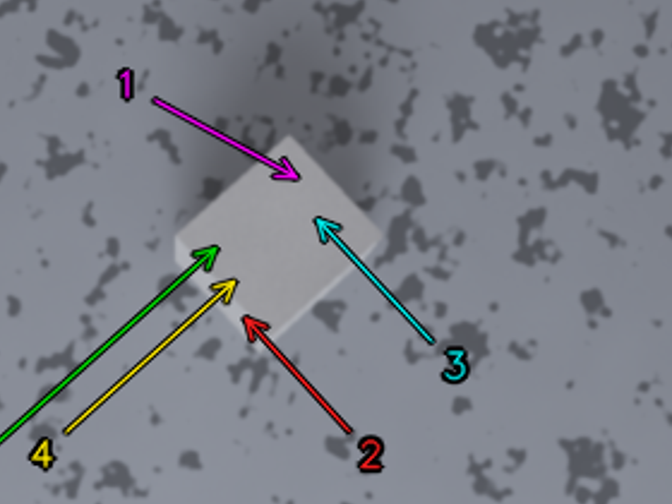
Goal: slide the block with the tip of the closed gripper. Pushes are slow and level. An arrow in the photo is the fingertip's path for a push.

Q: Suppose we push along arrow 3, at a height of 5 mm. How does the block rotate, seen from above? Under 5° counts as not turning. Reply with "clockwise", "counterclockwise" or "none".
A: counterclockwise
